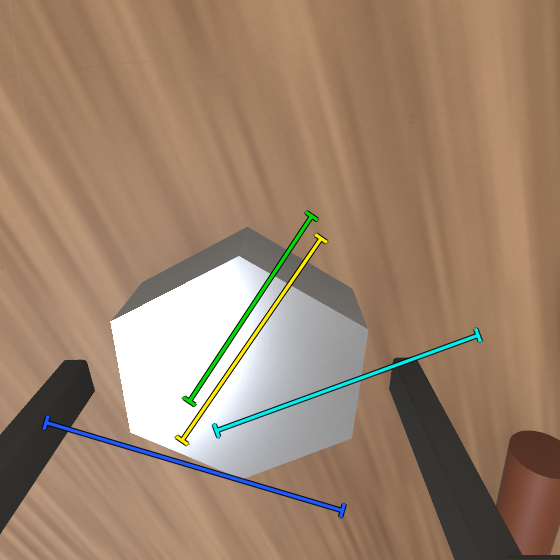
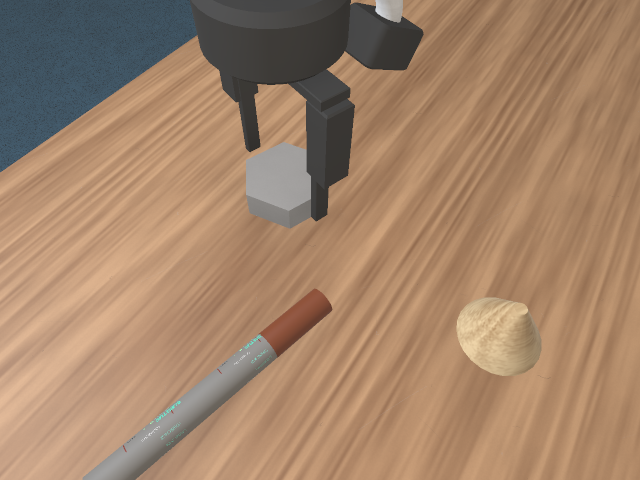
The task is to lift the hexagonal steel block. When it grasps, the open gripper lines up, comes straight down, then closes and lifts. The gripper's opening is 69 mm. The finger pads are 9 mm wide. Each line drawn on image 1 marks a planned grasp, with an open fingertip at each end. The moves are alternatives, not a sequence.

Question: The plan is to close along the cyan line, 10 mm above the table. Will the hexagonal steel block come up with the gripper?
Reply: No.

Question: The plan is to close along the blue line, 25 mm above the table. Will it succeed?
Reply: No.
